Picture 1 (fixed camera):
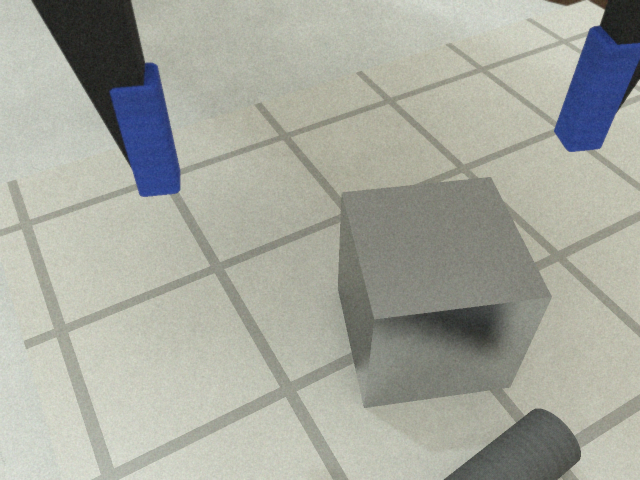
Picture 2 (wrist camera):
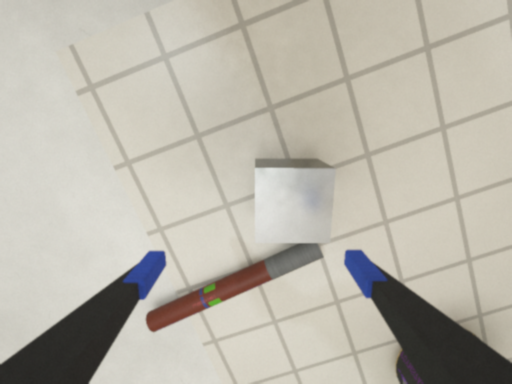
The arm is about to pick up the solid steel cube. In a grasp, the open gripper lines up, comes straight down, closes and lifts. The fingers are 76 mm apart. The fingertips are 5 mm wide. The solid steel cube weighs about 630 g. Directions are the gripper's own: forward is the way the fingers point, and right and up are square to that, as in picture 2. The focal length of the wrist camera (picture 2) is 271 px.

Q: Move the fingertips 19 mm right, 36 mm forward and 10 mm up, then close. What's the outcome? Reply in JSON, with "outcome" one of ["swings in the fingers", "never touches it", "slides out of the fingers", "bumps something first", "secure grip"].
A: {"outcome": "never touches it"}
